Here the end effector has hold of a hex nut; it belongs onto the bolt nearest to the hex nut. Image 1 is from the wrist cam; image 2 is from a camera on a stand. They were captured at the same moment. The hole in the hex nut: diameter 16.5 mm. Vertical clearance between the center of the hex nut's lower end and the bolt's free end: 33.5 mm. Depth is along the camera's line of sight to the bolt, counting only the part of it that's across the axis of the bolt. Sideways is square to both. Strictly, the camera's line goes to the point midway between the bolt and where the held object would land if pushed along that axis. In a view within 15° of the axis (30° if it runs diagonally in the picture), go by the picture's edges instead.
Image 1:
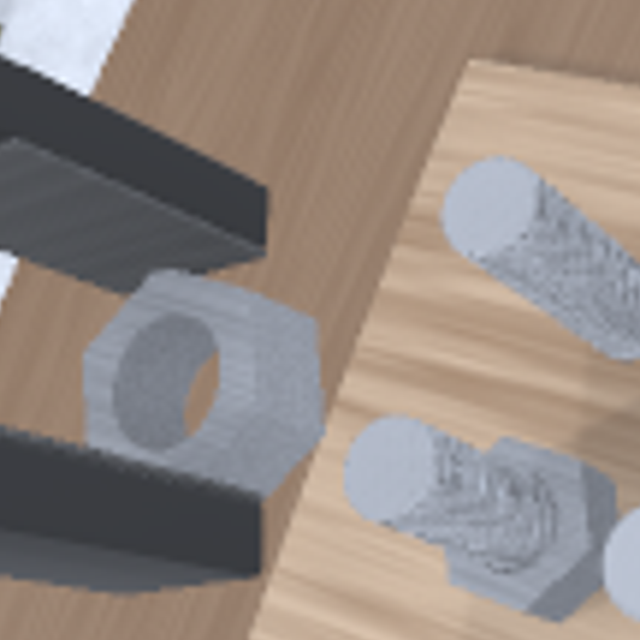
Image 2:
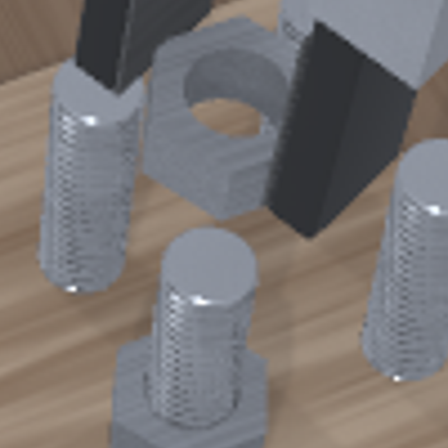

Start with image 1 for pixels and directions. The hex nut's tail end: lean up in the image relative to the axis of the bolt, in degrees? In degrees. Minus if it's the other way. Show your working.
Leading end at [236, 405]
10 mm back along its center line: [184, 387]
If it were straight, that would be at [185, 383]
The difference has a component of 3.9 px down in the image
At about 8.53 px/mm, that's 3.9 / 8.53 = 0.5 mm
Its tail end leans asin(0.5 / 10) = 3° that way, so its leading end points up in the image
Answer: -3
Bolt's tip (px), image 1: [387, 467]
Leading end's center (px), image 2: [225, 143]
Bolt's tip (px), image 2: [210, 264]
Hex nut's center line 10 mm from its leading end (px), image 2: [234, 105]
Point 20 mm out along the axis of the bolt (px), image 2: [221, 191]
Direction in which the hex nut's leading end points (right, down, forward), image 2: [-0.05, 0.59, 0.81]
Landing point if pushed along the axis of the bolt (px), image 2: [206, 266]
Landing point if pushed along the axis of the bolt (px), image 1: [382, 466]

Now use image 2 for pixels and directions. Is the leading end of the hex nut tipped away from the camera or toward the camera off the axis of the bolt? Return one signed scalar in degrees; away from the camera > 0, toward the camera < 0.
2
